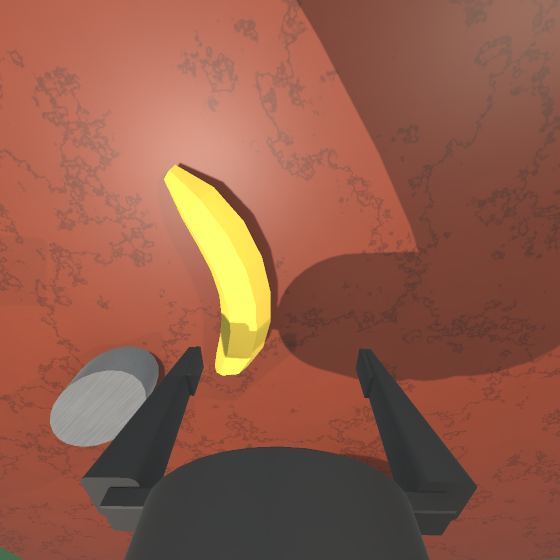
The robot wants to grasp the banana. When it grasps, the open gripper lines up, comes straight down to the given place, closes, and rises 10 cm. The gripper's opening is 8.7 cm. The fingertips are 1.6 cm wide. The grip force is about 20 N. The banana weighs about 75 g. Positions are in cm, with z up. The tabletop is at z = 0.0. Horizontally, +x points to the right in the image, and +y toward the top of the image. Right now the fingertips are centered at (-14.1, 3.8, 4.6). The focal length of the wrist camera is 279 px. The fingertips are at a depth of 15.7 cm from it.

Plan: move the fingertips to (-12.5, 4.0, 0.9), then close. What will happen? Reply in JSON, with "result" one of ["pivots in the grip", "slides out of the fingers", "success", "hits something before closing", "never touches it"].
{"result": "hits something before closing"}

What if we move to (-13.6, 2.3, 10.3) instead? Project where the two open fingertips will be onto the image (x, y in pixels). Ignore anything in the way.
(184, 484) and (398, 487)

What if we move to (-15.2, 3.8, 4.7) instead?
(182, 358) and (338, 360)
